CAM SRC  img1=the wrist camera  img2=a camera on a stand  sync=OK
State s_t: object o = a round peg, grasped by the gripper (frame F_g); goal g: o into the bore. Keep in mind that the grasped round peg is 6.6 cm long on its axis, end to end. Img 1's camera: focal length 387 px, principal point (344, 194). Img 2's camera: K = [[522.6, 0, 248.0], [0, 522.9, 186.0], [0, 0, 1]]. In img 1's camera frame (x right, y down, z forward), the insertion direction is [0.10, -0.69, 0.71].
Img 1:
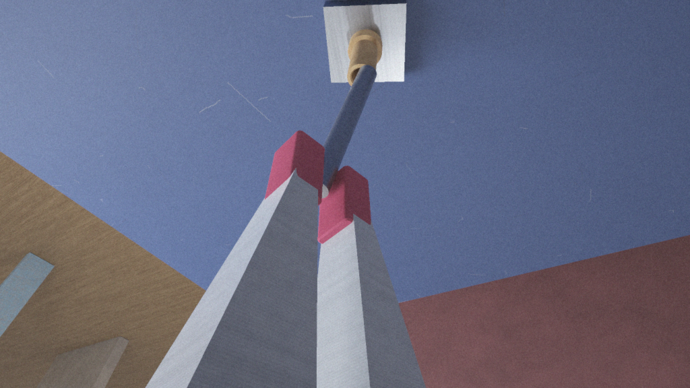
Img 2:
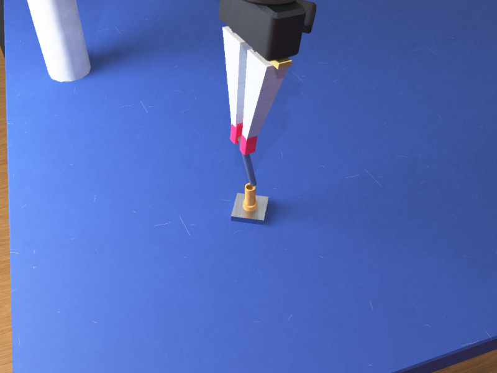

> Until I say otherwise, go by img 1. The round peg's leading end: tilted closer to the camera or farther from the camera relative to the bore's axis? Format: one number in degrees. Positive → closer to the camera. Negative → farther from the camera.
5
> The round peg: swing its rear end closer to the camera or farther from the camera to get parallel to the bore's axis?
closer
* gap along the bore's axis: 2.2 mm
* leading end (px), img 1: (367, 73)
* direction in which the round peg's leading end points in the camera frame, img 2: [0.18, 0.69, 0.71]
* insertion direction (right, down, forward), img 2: [0.00, 0.71, 0.70]
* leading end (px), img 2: (253, 184)
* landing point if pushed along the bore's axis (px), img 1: (368, 70)
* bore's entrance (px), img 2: (250, 186)
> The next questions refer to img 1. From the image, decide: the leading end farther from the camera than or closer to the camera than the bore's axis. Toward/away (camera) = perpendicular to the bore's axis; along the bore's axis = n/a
closer
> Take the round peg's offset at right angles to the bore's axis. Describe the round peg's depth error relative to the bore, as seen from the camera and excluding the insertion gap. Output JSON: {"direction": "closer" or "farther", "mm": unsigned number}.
{"direction": "closer", "mm": 3.3}
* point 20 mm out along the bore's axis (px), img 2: (250, 173)
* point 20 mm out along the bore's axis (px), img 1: (357, 102)
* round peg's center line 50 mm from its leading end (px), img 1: (332, 153)
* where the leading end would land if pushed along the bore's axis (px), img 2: (253, 185)
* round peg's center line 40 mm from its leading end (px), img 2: (246, 157)
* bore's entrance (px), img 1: (361, 77)
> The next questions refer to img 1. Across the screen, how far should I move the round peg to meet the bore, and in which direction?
2.5 mm to the left
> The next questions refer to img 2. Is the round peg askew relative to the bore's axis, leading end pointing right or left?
right
